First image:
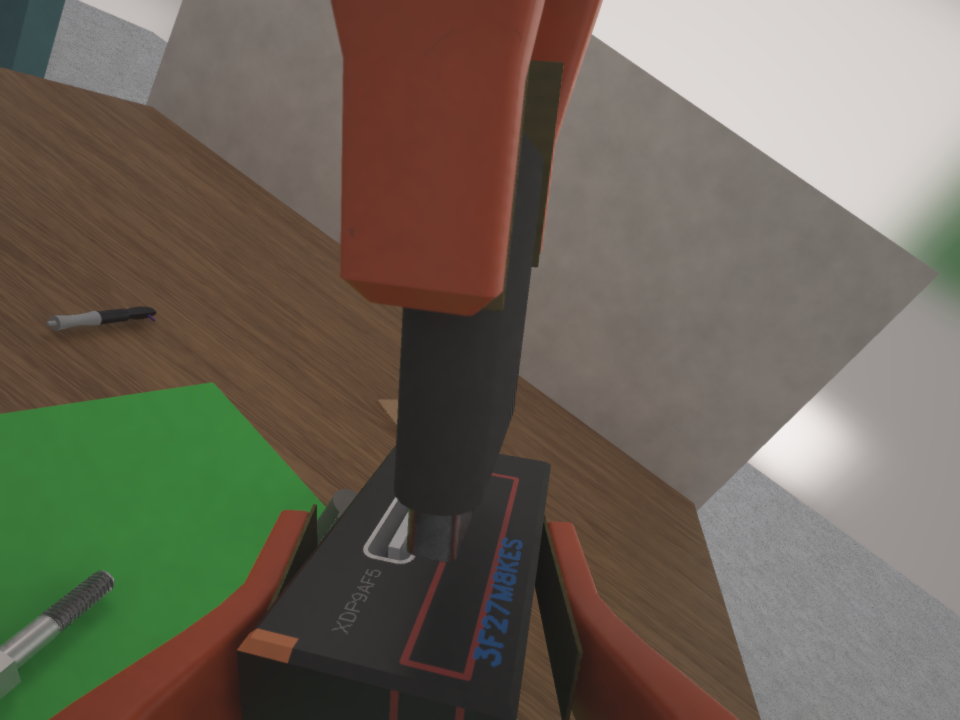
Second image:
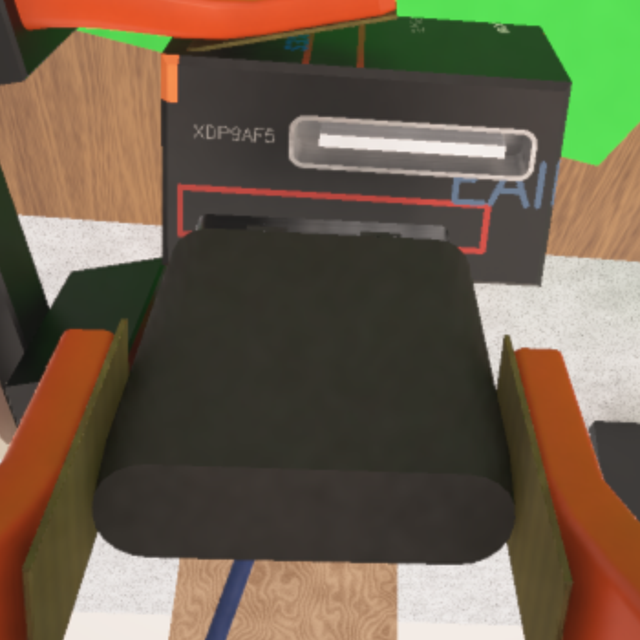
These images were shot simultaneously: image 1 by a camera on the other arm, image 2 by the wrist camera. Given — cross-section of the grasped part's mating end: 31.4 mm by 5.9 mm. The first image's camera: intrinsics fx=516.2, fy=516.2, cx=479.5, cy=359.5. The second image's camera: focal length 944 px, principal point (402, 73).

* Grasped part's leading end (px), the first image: (460, 488)
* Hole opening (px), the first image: (420, 496)
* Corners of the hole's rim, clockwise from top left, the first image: (429, 449), (460, 455), (407, 562), (364, 553)
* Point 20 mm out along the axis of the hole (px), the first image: (427, 385)
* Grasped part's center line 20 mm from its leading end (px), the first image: (473, 351)
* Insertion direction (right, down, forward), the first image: [-0.09, 0.94, 0.32]
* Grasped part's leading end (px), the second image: (323, 239)
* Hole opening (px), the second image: (413, 148)
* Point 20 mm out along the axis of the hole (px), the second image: (419, 221)
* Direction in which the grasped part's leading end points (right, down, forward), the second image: [-0.05, -0.34, 0.94]
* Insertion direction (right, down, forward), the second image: [-0.03, -0.34, 0.94]
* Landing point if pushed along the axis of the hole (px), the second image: (327, 202)
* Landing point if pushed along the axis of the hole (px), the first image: (455, 548)
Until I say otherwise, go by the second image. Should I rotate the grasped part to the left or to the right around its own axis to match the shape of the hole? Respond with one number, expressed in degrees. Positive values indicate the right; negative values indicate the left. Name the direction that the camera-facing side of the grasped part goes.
0
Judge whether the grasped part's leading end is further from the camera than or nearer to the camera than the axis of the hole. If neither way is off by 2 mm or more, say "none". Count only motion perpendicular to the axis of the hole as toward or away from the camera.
Further
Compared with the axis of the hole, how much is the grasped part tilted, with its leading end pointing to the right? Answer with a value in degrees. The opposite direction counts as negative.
-1
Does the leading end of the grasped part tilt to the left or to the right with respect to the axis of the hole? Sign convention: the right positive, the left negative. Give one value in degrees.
-1
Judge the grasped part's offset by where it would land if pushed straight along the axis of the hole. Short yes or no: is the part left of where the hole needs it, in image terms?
Yes
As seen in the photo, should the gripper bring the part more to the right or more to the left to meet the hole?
It should bring it more to the right.
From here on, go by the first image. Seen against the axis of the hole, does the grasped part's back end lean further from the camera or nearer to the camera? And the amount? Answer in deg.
Further, 1°
